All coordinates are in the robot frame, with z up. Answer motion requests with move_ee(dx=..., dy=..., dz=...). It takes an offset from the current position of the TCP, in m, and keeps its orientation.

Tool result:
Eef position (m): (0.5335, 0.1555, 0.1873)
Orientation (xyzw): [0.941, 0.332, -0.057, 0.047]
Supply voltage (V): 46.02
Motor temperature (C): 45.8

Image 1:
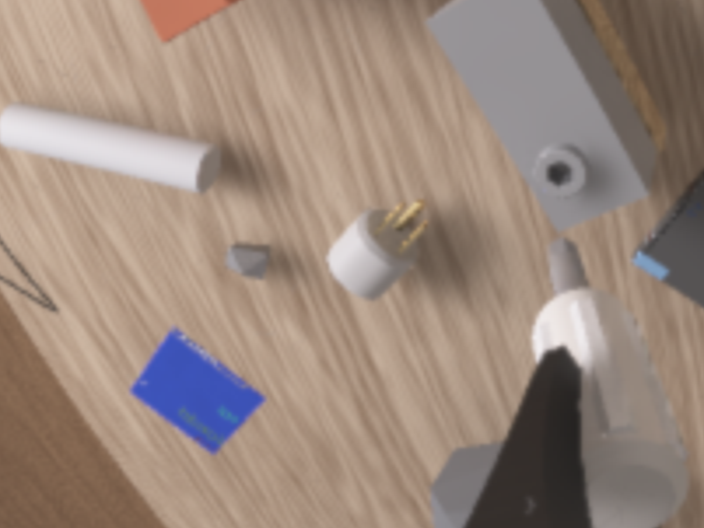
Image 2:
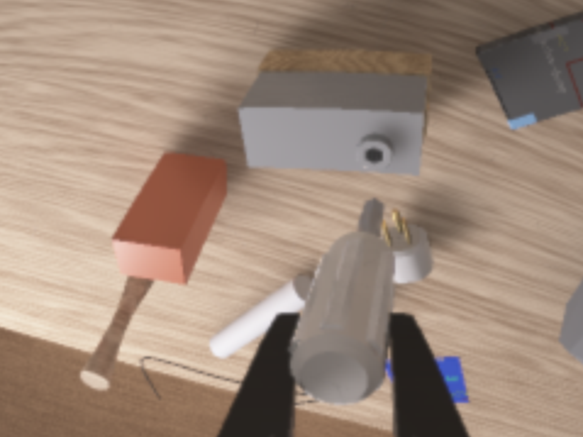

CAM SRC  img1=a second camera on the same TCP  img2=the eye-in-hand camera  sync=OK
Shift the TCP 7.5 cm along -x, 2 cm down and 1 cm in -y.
move_ee(dx=-0.0750, dy=-0.0100, dz=-0.0200)
